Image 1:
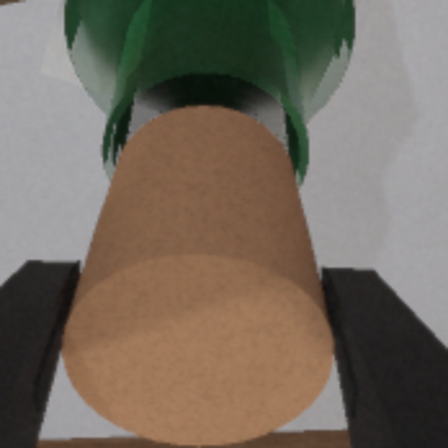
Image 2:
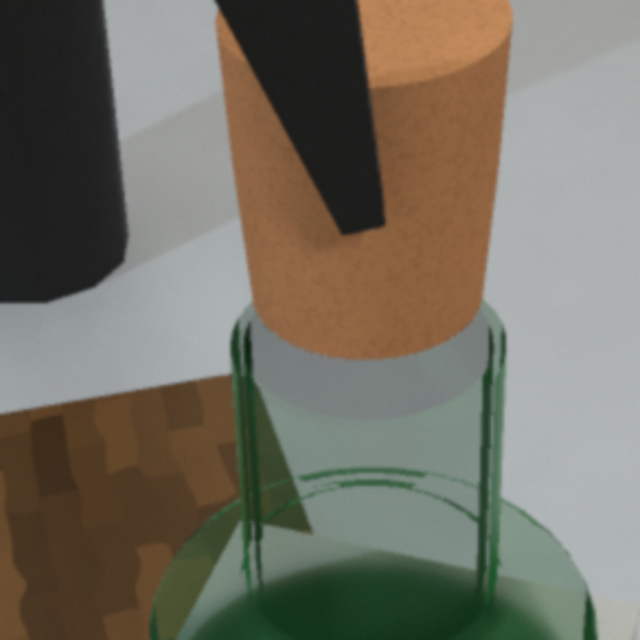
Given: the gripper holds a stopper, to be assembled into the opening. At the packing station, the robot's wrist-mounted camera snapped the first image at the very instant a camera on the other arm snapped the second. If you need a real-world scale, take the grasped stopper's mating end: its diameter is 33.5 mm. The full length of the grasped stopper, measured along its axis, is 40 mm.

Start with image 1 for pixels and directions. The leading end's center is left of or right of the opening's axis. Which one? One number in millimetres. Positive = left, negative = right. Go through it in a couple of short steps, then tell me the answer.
Leading end at (205, 183), opening at (206, 157)
Gap along the axis ≈ 8.3 mm
Pushed straight in, it lands at (205, 156)
Its miss has a component of 0.1 px left
Scale that way ≈ 5.57 px/mm
Offset = 0.1 / 5.57 = 0.0 mm
Answer: 0.0
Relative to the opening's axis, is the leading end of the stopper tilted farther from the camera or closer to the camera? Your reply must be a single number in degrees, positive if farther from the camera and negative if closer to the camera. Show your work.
If it were straight, the stopper would be seen about 35° from end-on
It's seen about 35° from end-on
Its tail end leans 35 - 35 = 0°
Answer: 0
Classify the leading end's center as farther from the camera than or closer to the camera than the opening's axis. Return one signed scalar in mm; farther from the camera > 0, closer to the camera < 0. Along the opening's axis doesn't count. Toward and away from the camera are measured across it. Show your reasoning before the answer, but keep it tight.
Image 1: leading end at (205, 183), opening at (206, 157)
Image 2: leading end at (366, 289), opening at (367, 340)
Let g be the gap along the axis, d the offset away from image 1's camera, and s the offset to the right in image 1
s ≈ 0.0 mm
In image 1 it looks 4.5 mm out along the axis: 0.55 g + 0.84 d = 4.5
In image 2 it looks 6.7 mm out along the axis: 0.8 g + 0.01 d + 0.6 s = 6.7
Solving: g = 8.4 mm, d = -0.1 mm
Answer: -0.1
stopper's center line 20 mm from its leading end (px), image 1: (202, 259)
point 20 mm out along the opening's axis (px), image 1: (203, 225)
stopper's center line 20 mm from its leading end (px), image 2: (365, 159)
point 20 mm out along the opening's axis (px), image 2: (366, 215)
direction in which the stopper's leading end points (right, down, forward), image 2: [0.05, 0.81, 0.58]
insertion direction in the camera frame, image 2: [0.05, 0.82, 0.58]
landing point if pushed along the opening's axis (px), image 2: (367, 340)
